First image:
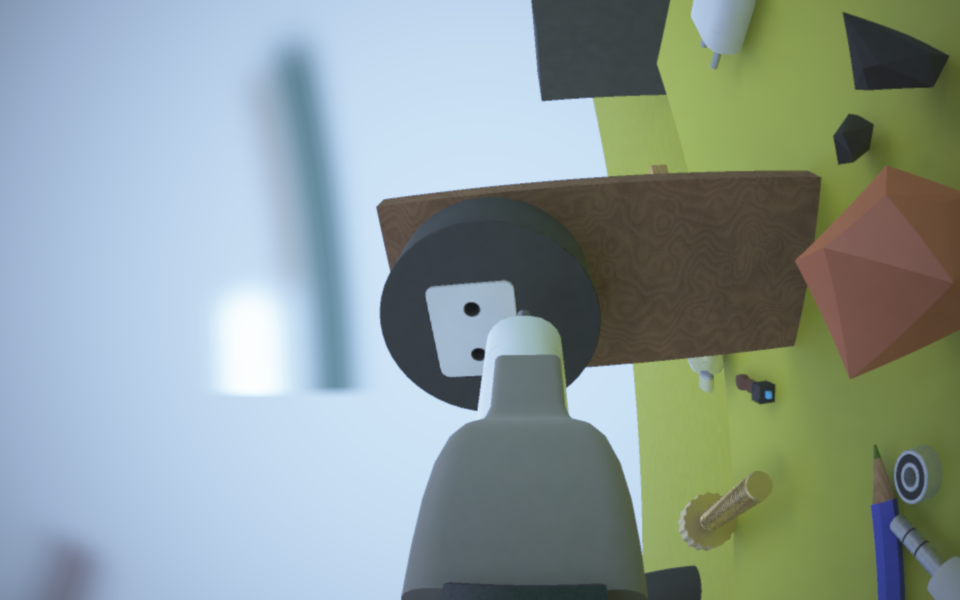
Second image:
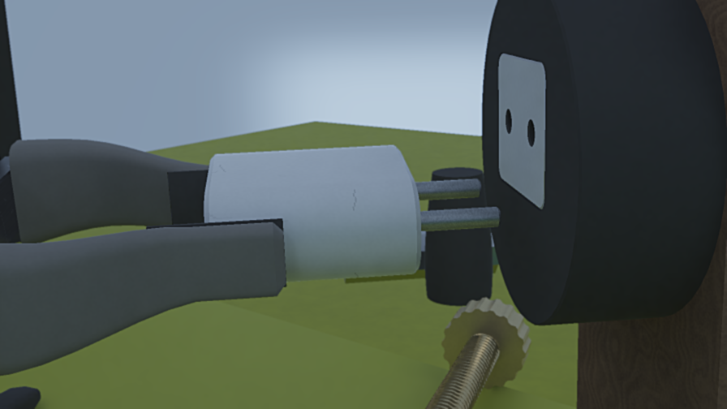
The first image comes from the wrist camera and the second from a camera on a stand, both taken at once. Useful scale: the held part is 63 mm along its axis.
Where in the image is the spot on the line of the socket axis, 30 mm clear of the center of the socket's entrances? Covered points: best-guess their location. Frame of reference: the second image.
[388, 133]
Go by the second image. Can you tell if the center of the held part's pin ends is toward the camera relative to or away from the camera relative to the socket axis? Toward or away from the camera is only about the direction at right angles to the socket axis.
Away
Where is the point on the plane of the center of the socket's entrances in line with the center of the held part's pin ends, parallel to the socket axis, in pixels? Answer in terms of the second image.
[519, 199]
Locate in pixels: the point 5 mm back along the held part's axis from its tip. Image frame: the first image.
[522, 347]
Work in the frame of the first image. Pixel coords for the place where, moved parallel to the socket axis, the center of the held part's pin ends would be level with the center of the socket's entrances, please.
[522, 328]
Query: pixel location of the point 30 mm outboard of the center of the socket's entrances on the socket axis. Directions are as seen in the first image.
[466, 384]
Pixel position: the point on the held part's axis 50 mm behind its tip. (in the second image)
[271, 214]
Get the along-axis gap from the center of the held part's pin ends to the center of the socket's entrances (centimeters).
0.72 cm
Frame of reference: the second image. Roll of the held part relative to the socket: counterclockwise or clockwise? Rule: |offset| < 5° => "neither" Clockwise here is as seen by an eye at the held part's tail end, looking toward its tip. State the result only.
Clockwise
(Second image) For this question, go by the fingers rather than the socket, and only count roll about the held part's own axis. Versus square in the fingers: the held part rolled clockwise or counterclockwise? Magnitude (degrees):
Clockwise, 3°
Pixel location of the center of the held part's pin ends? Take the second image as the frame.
[489, 201]
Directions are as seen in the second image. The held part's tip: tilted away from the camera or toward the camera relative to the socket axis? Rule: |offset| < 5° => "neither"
neither
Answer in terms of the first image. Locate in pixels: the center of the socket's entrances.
[475, 332]
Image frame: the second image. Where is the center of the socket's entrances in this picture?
[519, 126]
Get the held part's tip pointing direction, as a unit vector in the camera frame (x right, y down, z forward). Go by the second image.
[0.99, -0.06, 0.09]
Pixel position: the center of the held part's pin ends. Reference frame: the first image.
[522, 339]
